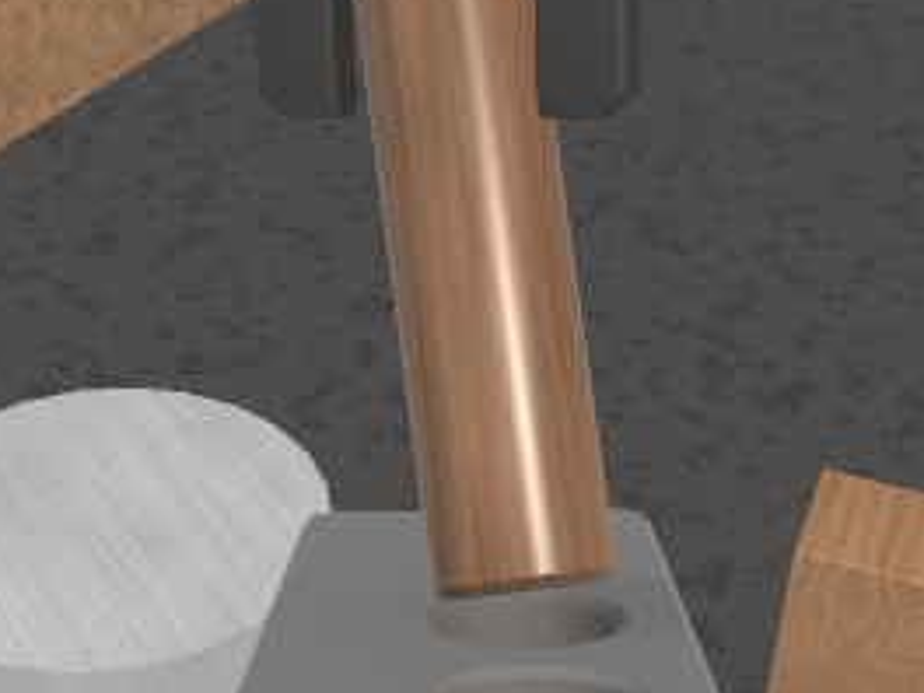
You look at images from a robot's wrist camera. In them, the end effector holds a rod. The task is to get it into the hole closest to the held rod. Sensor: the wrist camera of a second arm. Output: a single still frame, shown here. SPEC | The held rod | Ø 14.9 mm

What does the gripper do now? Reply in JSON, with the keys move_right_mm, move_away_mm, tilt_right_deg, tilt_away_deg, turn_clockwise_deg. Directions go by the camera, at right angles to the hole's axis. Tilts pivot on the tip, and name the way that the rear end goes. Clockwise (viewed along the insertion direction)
{"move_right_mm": 0.0, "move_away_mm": 0.0, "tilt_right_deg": 8, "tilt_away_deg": -17, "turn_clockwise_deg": 0}

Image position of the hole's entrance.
[525, 617]

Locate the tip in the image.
[525, 589]

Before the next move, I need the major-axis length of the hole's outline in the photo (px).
188 px

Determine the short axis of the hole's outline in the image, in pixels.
53 px

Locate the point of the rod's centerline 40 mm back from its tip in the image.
[460, 105]

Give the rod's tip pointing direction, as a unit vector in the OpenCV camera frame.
[0.13, 0.99, -0.08]

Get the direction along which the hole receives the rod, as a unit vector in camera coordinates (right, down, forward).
[0.01, 0.97, 0.23]

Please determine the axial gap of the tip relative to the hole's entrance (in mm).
2.3 mm

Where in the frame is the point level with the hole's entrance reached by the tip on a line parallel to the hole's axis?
[526, 617]

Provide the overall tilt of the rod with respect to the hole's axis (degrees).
19 deg
